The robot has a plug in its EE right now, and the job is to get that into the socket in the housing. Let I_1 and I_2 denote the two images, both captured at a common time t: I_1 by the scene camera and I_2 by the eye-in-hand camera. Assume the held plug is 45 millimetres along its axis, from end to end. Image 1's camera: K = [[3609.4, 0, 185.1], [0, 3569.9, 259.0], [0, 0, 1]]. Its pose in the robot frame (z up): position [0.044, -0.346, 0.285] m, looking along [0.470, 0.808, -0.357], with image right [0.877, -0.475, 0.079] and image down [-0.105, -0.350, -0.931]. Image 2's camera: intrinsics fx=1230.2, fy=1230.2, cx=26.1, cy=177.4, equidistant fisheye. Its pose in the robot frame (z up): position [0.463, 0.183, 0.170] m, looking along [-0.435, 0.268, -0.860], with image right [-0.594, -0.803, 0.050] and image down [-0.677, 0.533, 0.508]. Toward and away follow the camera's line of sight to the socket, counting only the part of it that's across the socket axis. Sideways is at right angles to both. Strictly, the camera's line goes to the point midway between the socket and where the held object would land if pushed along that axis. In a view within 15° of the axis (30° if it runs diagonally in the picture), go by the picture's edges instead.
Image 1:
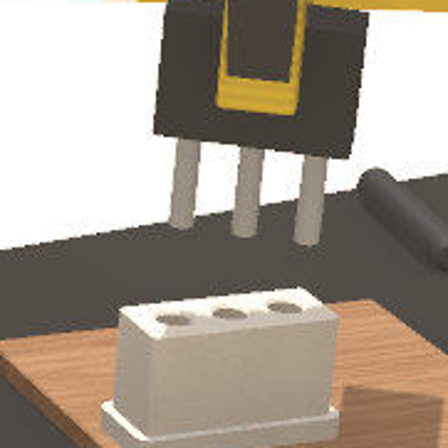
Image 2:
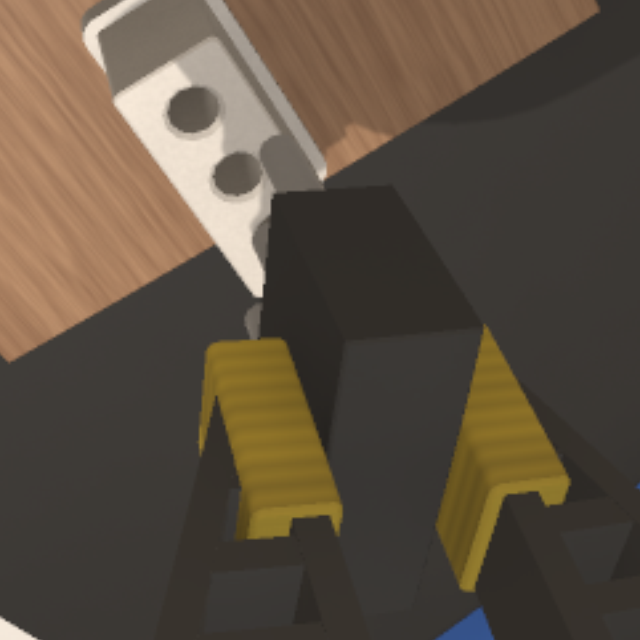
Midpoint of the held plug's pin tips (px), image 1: (243, 232)
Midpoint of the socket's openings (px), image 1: (230, 311)
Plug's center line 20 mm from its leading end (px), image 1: (254, 135)
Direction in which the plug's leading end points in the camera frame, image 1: [-0.09, 0.92, 0.39]
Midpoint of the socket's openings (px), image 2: (239, 177)
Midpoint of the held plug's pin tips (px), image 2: (270, 238)
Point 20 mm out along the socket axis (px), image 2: (271, 261)
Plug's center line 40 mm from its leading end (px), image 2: (369, 456)
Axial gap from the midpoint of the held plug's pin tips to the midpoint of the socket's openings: 16.8 mm
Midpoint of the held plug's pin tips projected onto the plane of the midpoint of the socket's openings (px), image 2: (243, 169)
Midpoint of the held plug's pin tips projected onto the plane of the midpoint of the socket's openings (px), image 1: (235, 313)

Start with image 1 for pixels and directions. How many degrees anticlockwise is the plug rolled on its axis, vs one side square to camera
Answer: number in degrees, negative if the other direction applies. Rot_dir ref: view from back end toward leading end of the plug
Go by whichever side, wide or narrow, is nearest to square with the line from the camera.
-3.8

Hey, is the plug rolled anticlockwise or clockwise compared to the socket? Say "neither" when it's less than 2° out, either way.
Clockwise

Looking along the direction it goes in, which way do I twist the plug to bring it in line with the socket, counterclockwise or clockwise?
Twist it 33.2° counterclockwise.

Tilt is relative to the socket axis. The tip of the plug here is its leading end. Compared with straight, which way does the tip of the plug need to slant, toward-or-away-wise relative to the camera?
Toward the camera

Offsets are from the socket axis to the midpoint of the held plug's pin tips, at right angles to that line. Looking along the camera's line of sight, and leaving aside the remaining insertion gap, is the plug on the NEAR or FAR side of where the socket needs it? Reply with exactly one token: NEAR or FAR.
NEAR

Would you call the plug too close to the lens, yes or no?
Yes

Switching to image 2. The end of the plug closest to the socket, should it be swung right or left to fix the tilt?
It should be swung right.

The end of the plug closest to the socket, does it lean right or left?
It leans left.
